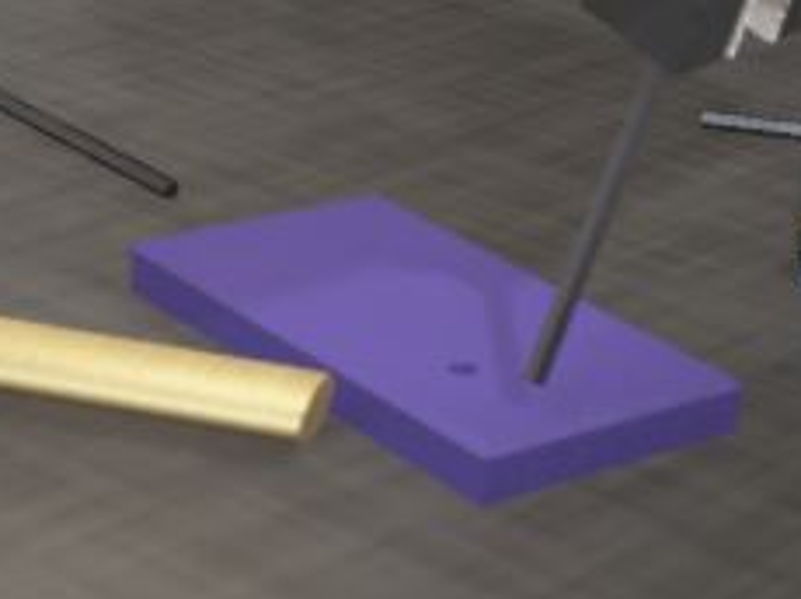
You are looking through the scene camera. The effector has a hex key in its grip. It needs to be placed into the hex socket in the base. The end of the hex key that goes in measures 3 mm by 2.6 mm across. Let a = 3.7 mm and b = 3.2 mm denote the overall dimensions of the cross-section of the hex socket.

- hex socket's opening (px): (463, 369)
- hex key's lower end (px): (533, 382)
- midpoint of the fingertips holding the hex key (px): (699, 13)
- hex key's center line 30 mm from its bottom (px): (635, 125)
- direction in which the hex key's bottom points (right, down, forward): [-0.36, 0.92, 0.15]
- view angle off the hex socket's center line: 66°
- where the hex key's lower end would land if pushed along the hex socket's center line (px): (529, 416)
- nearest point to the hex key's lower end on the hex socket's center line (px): (466, 335)
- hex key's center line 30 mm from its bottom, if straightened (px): (559, 120)

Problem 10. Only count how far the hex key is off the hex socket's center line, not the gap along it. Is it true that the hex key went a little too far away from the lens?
No

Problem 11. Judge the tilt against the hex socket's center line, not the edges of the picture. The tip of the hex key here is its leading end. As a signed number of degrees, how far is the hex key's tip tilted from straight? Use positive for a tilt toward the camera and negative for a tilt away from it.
+15°

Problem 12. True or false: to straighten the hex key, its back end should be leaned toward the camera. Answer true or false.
true

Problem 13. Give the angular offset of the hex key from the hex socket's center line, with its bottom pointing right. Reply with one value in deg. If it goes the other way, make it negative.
-16

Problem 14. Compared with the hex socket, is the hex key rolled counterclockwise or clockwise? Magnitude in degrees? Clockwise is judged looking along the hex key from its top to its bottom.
Hard to tell from this view: probably between 8° clockwise and 51° counterclockwise. I'd look again from closer, or from another side.

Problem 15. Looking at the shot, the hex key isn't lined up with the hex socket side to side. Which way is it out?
Right
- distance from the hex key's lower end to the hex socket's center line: 13.8 mm
